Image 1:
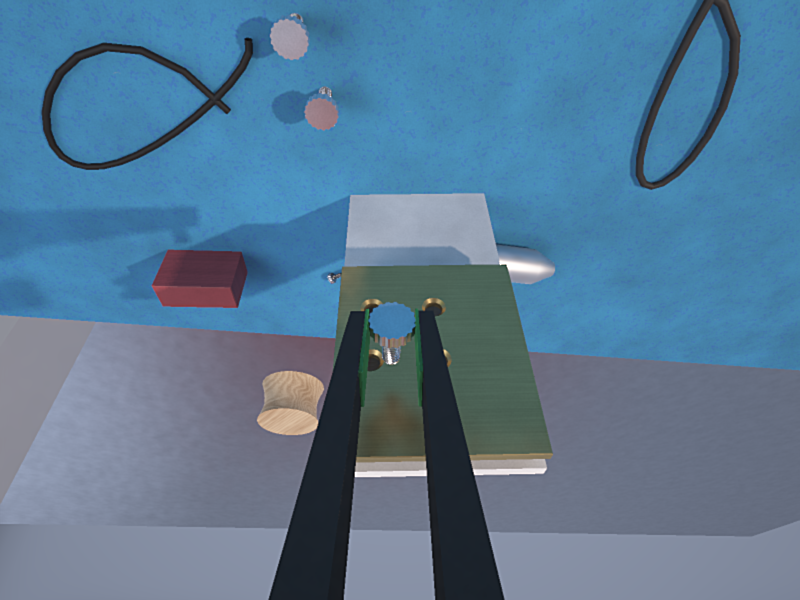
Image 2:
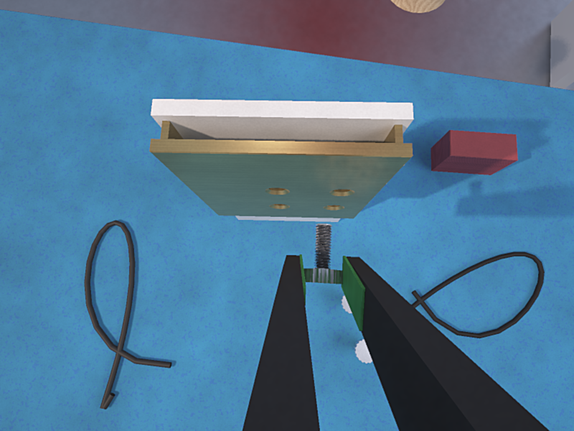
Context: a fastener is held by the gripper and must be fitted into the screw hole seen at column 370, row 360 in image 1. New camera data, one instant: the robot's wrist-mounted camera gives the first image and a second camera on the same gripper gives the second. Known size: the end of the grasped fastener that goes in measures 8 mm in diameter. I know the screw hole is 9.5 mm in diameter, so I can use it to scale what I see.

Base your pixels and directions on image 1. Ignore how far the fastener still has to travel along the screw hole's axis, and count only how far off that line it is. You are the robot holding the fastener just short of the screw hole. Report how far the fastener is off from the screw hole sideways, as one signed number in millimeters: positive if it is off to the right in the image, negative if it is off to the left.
+9.6 mm

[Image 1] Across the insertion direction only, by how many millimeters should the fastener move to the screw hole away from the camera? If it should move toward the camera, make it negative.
+11.7 mm

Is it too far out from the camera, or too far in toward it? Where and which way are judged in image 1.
Too far in toward the camera, 11.7 mm.

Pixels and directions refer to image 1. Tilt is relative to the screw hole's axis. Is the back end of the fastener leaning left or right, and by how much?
Right, 2°
